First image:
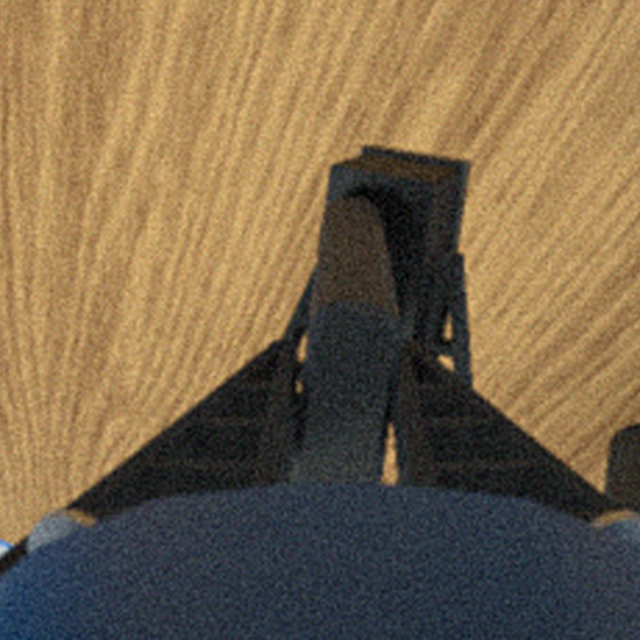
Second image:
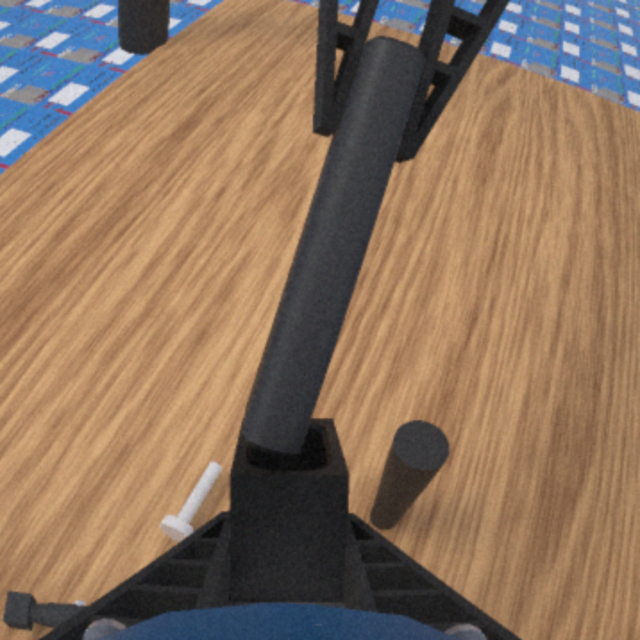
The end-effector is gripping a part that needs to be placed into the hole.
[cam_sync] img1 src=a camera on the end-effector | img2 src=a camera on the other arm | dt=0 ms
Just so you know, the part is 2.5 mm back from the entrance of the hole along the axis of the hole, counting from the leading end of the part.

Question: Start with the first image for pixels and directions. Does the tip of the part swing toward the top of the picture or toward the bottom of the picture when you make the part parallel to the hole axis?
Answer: Down
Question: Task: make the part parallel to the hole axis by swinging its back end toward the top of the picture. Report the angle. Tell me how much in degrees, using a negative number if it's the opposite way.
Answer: 2
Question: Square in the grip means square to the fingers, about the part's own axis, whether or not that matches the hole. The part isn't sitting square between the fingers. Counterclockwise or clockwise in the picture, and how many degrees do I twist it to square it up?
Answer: Counterclockwise, 6°
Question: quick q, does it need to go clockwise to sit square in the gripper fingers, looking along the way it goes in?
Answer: no
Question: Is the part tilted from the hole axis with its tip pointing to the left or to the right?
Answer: Left
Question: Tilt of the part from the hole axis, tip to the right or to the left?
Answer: Left
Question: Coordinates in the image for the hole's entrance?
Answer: x=367, y=273
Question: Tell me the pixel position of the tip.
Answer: x=344, y=273
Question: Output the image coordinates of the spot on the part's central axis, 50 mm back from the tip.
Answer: x=344, y=340
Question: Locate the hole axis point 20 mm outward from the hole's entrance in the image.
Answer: x=340, y=293
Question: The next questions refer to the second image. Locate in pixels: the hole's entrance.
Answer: x=288, y=442
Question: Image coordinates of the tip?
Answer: x=269, y=432
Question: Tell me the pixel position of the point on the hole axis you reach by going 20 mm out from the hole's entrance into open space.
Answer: x=290, y=357
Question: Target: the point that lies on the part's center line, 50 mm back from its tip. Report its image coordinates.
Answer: x=337, y=222
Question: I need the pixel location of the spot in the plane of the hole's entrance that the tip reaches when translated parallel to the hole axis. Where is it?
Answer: x=269, y=443
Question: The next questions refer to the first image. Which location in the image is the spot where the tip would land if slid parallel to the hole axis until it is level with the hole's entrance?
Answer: x=348, y=271
